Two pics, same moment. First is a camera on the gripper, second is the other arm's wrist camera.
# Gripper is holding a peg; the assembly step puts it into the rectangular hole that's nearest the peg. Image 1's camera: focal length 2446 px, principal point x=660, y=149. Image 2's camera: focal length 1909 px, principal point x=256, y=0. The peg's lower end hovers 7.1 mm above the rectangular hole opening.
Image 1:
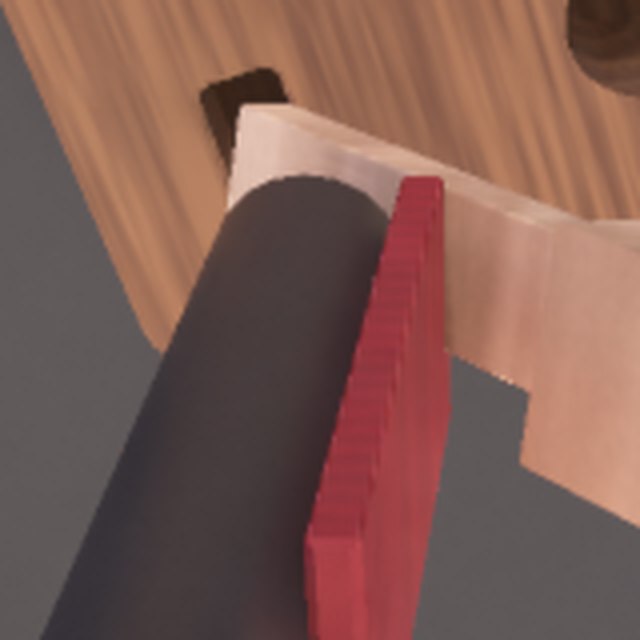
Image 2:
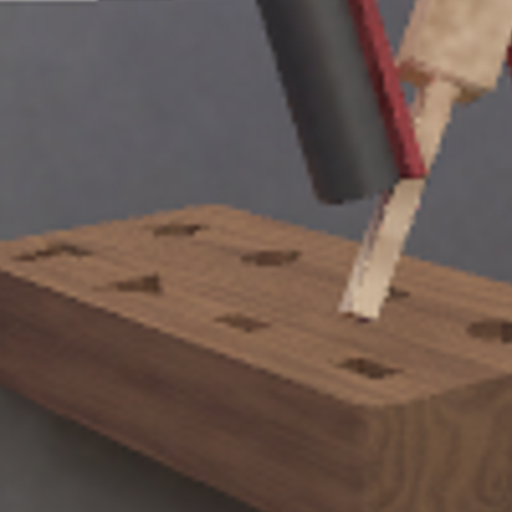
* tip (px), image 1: x=259, y=174
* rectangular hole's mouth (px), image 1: x=260, y=144
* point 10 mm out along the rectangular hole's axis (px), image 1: x=274, y=218
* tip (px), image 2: x=356, y=317
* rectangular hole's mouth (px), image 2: x=366, y=366
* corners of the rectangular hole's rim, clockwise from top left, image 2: x=328, y=361, x=357, y=354, x=404, y=370, x=375, y=378
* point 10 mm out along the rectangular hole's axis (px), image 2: x=365, y=299
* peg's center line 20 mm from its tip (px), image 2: x=402, y=190
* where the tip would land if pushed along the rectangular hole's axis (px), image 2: x=357, y=363
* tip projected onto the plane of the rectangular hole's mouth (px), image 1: x=250, y=124
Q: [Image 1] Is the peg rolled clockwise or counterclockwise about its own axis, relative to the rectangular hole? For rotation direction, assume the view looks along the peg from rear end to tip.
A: clockwise
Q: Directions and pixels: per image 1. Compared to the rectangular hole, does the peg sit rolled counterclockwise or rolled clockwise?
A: clockwise
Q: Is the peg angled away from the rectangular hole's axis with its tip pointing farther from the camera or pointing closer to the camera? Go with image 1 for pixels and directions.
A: farther
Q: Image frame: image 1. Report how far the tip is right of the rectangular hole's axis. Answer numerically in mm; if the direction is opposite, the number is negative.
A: -0.4
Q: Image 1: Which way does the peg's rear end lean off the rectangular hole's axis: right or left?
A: right
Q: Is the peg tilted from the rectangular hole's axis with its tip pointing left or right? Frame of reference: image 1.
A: left
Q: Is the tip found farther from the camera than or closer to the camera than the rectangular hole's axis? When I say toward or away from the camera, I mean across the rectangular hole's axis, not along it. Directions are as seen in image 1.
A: closer
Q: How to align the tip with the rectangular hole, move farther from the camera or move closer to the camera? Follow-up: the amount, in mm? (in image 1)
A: 1.7 mm farther
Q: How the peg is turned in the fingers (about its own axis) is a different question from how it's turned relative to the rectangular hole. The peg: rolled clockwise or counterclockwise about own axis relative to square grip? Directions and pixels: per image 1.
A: clockwise
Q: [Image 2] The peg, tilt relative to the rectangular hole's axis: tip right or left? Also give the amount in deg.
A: 20.7 degrees left
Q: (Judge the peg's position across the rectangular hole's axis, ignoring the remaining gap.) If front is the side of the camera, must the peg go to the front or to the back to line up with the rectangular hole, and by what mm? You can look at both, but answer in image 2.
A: To the front, 1.3 mm.
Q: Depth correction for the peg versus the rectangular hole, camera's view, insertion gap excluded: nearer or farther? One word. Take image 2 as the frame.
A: nearer
